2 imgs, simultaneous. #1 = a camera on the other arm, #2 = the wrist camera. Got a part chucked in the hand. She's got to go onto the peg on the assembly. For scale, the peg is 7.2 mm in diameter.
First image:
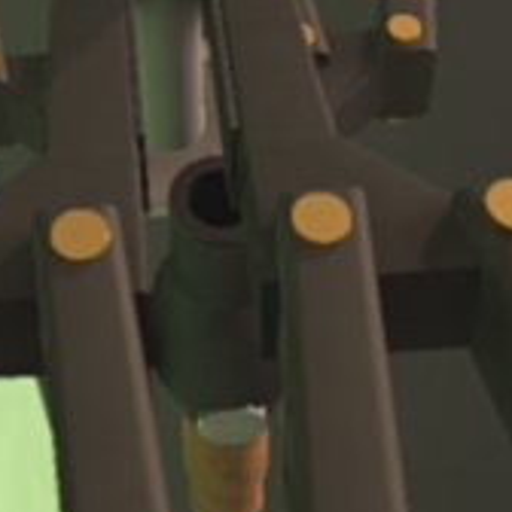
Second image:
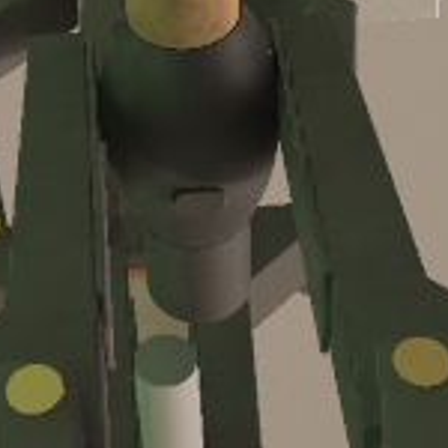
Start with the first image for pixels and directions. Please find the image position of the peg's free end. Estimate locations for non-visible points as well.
(172, 125)
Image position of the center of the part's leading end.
(221, 198)
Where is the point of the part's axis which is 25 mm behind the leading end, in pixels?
(223, 320)
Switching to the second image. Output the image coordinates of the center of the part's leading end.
(199, 282)
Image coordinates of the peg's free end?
(165, 360)
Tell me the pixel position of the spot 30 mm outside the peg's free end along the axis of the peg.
(149, 175)
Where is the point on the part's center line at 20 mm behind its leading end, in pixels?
(191, 161)
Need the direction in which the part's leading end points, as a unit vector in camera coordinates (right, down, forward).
[0.10, 0.80, 0.59]
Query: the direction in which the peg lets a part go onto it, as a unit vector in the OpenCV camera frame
[0.10, 0.80, 0.59]
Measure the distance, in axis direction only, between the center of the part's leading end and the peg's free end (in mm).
2.8
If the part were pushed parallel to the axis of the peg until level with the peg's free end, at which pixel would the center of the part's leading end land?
(200, 298)
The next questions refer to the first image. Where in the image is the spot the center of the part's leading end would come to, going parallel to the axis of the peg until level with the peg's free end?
(221, 182)
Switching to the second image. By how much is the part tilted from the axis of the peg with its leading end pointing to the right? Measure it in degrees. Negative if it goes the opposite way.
0
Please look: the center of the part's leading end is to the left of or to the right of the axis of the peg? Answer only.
Right
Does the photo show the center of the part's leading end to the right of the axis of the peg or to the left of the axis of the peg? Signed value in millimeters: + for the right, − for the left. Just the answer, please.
4.5
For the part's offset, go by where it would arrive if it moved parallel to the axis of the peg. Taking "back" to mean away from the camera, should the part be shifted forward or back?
forward
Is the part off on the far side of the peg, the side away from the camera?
Yes
